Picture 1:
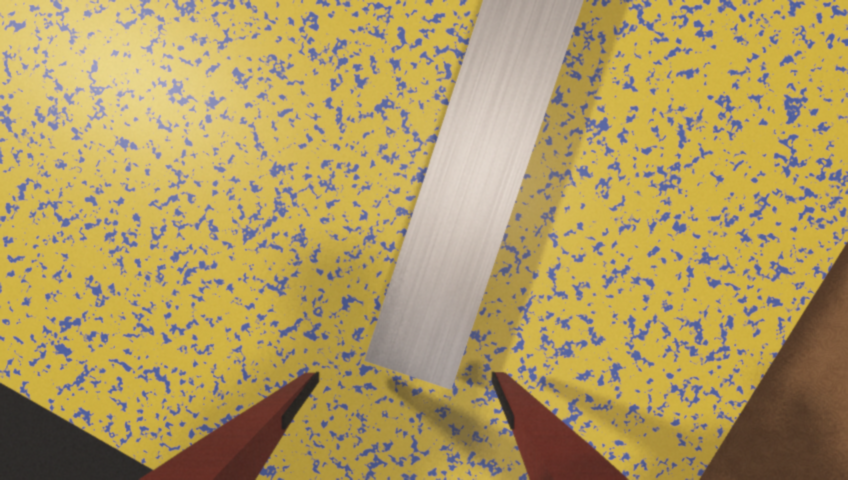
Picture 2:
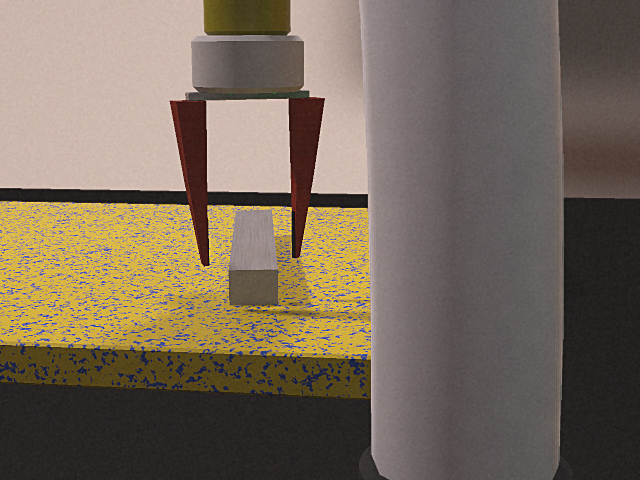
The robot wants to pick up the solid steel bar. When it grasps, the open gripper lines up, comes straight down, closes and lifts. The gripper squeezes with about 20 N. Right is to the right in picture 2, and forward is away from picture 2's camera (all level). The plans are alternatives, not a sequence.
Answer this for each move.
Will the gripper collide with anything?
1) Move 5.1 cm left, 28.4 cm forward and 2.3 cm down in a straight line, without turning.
Yes.
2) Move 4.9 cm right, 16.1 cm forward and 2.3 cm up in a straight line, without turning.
No.
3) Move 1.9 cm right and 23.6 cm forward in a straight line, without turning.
No.
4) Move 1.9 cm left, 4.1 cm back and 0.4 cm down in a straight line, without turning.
No.
